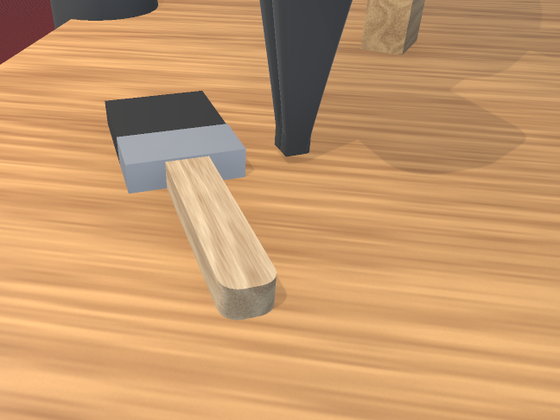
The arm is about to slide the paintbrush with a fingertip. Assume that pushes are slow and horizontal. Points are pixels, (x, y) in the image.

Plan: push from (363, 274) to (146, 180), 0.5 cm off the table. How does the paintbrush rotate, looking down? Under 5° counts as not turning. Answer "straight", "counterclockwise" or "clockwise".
clockwise
